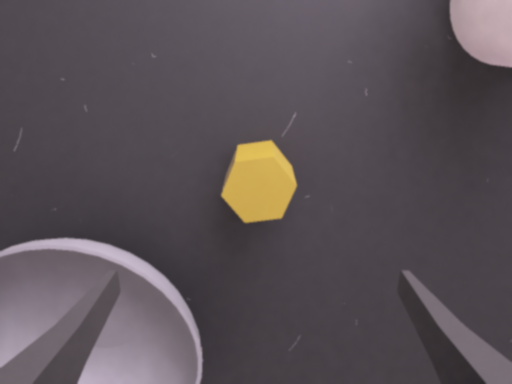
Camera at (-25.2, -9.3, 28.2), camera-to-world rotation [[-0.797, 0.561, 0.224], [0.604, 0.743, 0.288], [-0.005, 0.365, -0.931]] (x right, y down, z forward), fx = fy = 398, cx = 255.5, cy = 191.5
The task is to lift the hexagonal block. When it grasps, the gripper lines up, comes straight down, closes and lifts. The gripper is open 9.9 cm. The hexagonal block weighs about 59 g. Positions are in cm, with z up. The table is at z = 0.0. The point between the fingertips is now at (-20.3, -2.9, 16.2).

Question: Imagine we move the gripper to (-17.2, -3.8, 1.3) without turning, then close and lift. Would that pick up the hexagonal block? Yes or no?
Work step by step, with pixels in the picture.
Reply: Open fingertips: (146, 174) and (285, 174)
Their height above the table: 1.3 cm
Way in: a finger hits the hexagonal block at (287, 194).
Answer: No
